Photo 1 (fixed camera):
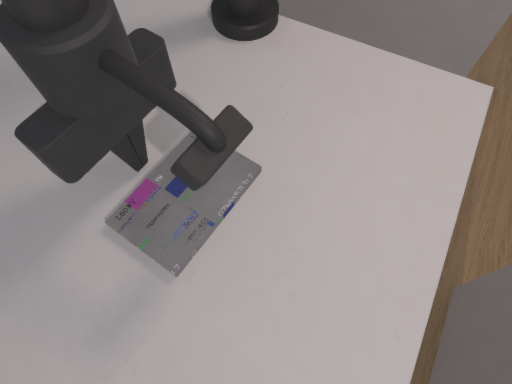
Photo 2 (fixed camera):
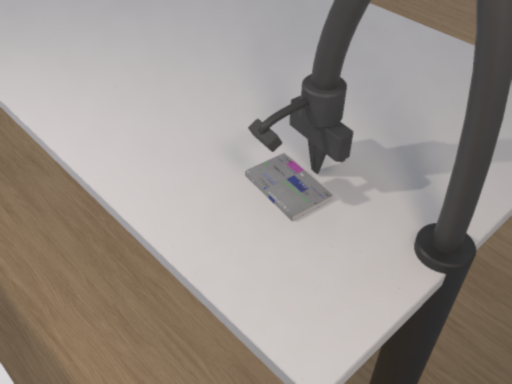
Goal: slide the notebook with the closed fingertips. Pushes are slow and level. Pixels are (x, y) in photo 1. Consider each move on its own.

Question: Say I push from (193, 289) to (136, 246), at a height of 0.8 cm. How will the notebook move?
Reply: It slides, and turns clockwise by about 25° (seen from above).

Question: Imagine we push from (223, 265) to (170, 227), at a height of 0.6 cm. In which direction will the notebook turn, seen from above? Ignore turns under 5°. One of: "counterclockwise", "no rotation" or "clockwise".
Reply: clockwise

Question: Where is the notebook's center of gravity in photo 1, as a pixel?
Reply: (186, 195)

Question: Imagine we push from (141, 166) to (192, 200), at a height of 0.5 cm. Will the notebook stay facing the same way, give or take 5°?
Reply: Yes

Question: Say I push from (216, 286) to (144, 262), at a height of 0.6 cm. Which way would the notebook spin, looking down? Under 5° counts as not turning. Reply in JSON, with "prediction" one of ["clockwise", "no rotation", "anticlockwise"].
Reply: {"prediction": "clockwise"}

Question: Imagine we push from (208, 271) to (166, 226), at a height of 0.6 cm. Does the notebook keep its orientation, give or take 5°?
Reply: No

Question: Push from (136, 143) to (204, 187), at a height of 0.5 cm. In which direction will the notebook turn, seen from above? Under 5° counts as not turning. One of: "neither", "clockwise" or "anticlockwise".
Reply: clockwise
